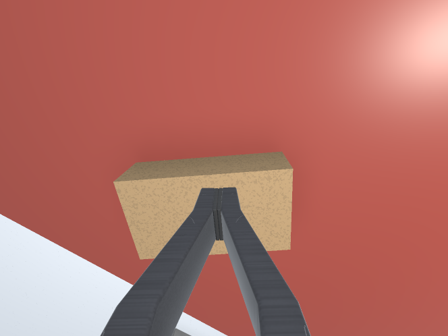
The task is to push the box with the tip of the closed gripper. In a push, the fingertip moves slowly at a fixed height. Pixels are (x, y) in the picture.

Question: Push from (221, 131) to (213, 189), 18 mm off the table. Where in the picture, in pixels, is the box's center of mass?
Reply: (211, 205)

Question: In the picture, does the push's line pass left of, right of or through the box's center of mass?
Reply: Through it

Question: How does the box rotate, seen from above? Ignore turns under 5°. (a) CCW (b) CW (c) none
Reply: c
